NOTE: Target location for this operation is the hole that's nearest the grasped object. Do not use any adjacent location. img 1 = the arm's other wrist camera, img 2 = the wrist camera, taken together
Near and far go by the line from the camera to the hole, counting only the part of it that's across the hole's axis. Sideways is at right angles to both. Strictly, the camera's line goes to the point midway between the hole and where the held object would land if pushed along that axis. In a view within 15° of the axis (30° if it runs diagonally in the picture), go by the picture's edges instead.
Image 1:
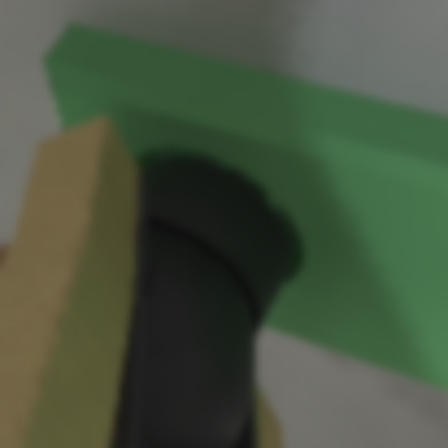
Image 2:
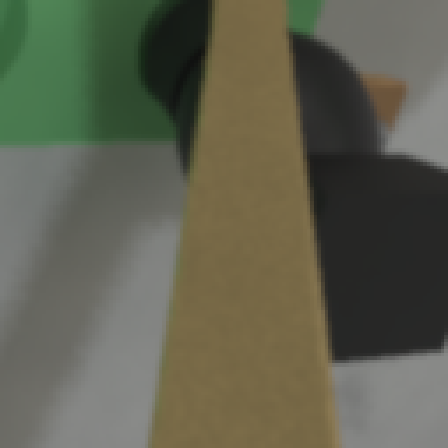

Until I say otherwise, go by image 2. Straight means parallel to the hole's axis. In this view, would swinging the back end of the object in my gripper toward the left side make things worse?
Yes
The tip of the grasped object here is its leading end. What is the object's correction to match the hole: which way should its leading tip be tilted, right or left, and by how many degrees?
Left, 4.3 degrees
